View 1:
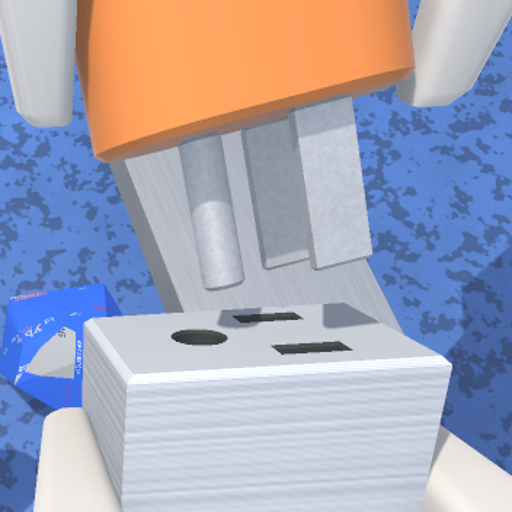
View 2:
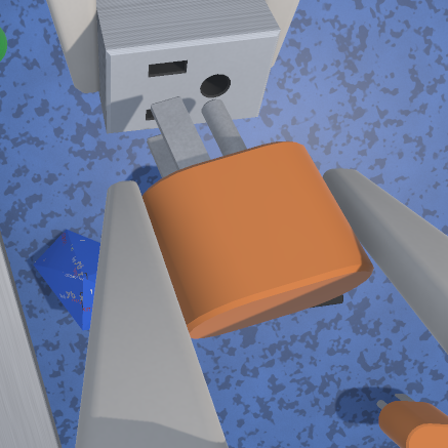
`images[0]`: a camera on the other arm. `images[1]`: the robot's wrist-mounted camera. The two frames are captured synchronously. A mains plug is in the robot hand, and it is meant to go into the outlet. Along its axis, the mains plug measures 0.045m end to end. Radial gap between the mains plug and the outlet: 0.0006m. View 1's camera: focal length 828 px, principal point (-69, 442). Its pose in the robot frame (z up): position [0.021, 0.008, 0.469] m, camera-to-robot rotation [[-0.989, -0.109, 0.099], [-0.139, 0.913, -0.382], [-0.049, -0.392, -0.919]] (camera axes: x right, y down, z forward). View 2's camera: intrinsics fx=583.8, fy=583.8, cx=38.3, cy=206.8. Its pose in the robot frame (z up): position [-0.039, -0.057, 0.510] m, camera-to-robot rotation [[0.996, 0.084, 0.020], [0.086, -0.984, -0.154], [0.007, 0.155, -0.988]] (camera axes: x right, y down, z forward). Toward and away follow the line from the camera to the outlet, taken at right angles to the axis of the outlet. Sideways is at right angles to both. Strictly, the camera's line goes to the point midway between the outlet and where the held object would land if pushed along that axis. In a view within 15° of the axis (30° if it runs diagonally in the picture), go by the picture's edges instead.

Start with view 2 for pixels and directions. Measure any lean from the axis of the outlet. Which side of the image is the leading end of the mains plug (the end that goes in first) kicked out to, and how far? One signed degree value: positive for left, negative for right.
6°
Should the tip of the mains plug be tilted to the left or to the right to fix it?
The tip should be tilted to the right.
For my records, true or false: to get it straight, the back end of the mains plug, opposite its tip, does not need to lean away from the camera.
True
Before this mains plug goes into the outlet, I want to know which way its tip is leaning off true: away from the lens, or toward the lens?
Toward the lens
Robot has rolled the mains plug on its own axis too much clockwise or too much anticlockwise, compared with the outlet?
anticlockwise
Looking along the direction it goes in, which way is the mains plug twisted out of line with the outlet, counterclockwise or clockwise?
It's twisted 3° counterclockwise out of line.
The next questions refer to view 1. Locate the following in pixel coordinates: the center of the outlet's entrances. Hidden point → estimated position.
(246, 334)
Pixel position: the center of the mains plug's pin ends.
(272, 275)
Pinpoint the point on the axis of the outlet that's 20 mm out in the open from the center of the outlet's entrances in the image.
(265, 164)
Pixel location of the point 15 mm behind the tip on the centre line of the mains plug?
(252, 147)
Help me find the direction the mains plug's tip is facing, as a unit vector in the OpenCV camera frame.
[0.24, 0.95, 0.21]
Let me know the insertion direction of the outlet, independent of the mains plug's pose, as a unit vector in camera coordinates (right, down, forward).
[0.05, 0.91, 0.42]
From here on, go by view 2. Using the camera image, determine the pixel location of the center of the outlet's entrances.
(188, 89)
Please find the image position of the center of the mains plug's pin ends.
(184, 112)
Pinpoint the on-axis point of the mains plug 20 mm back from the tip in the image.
(222, 190)
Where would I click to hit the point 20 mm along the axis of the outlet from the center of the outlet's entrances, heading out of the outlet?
(210, 153)
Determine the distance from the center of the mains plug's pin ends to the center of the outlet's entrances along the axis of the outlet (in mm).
7.2
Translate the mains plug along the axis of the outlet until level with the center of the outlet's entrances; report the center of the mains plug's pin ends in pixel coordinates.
(177, 90)
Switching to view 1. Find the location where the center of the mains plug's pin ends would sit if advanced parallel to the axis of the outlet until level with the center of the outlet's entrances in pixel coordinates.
(265, 332)
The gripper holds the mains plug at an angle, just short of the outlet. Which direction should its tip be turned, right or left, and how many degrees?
Left, 15 degrees
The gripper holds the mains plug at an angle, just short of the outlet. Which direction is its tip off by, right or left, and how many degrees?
Right, 15 degrees
